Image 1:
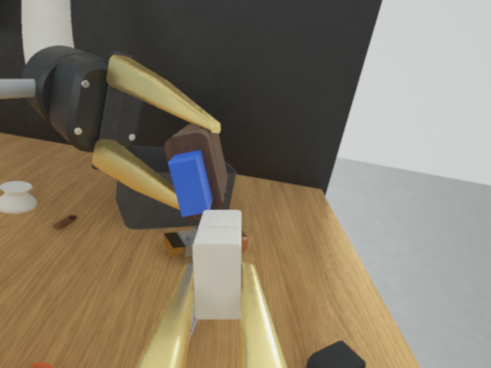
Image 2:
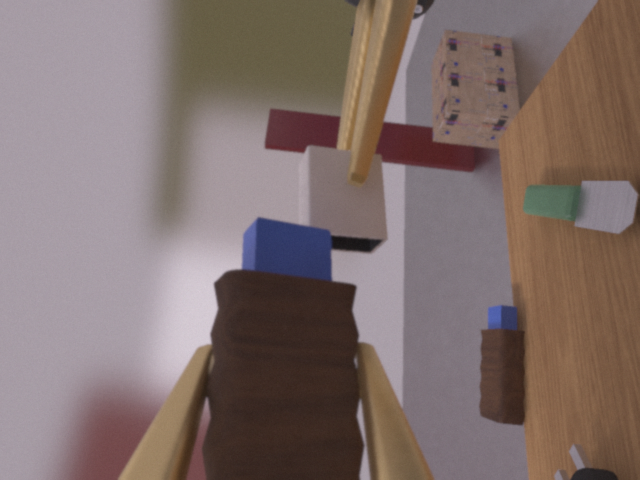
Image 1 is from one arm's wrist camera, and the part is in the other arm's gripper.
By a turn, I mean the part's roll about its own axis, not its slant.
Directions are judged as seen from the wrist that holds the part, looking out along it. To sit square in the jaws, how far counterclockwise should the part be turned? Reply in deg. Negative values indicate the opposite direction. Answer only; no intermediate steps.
26
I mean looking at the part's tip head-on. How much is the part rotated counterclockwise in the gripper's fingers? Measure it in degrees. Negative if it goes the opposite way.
26
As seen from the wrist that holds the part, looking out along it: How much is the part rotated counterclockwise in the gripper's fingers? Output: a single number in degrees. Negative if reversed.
-26
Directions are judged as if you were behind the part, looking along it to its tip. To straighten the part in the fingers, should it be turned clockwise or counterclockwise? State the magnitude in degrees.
counterclockwise, 26°
